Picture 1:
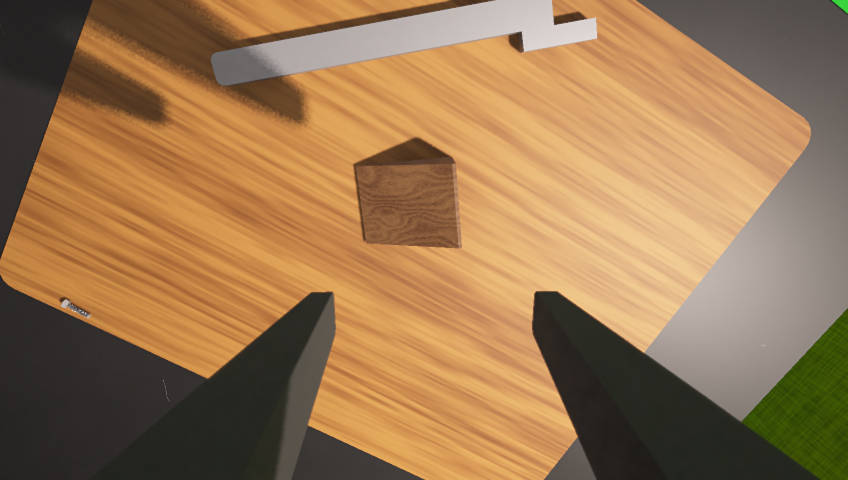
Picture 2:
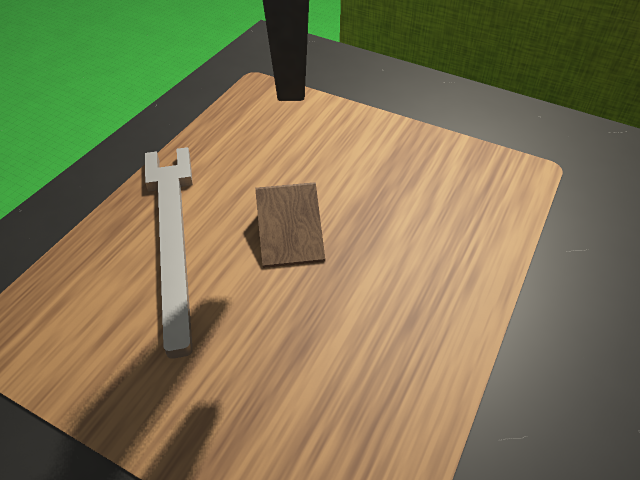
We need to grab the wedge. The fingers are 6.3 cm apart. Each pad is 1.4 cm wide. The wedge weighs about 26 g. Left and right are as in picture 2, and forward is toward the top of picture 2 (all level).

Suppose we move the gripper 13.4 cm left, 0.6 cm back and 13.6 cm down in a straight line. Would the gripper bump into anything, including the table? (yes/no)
no
